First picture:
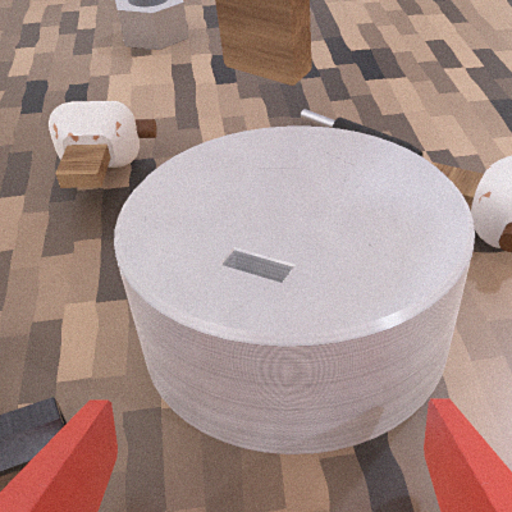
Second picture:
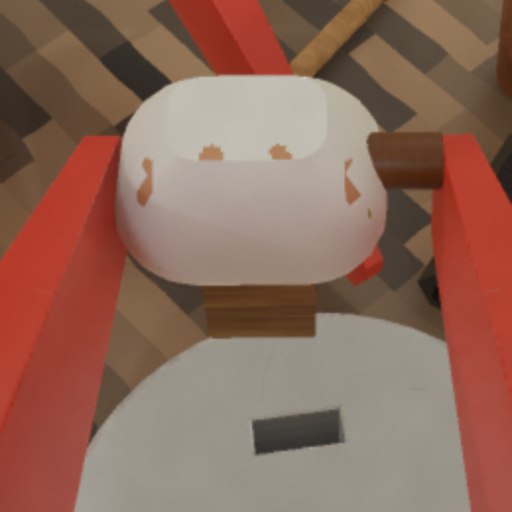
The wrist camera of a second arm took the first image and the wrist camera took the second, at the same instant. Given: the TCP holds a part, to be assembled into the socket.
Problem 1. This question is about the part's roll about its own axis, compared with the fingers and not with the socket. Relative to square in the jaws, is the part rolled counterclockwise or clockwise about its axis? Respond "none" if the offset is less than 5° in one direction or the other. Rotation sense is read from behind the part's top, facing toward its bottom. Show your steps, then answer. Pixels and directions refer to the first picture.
Across its bottom, its midline runs from (235, 59) to (301, 78)
Square in the fingers, that would run from (235, 59) to (301, 78)
So it's rolled about 0°
=> none
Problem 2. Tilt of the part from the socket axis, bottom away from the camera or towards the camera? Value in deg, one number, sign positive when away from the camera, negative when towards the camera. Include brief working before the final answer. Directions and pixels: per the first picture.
If it were straight, the part would be seen about 67° from end-on
It's seen about 62° from end-on
Its top leans 67 - 62 = 5° towards the camera, so its bottom points away from the camera
=> +5
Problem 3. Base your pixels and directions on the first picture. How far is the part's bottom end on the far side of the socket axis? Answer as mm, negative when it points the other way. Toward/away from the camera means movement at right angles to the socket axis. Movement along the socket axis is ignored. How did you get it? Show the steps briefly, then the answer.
The first picture: bottom at (267, 69), socket at (257, 264)
The second picture: bottom at (263, 321), socket at (298, 430)
Let g be the gap along the axis, d the offset away from the first picture's camera, and s the offset to the right in the first picture
s ≈ 4.5 mm
In the first picture it looks 33.2 mm out along the axis: 0.78 g + 0.62 d - 0.01 s = 33.2
In the second picture it looks 14.8 mm out along the axis: 0.37 g - 0.76 d - 0.54 s = 14.8
Solving: g = 43.7 mm, d = -1.4 mm
=> -1.4
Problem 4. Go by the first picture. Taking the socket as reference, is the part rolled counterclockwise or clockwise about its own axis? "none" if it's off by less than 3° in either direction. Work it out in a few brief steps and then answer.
Across its bottom, its midline runs from (235, 59) to (301, 78)
Matched to the socket, that would run from (232, 62) to (304, 76)
So it's rolled about 8° clockwise
=> Clockwise
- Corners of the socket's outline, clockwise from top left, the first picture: (234, 248), (293, 265), (281, 281), (221, 263)
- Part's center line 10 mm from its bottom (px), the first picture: (262, 8)
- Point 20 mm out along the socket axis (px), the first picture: (251, 186)
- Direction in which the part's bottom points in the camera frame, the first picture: [0.06, 0.59, 0.81]
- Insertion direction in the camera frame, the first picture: [0.02, 0.65, 0.76]
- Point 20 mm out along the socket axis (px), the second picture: (296, 381)
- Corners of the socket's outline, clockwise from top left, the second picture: (251, 419), (340, 407), (345, 441), (255, 453)
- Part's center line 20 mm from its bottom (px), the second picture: (256, 238)
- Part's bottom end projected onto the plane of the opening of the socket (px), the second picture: (271, 439)
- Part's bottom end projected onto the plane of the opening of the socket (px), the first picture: (277, 267)
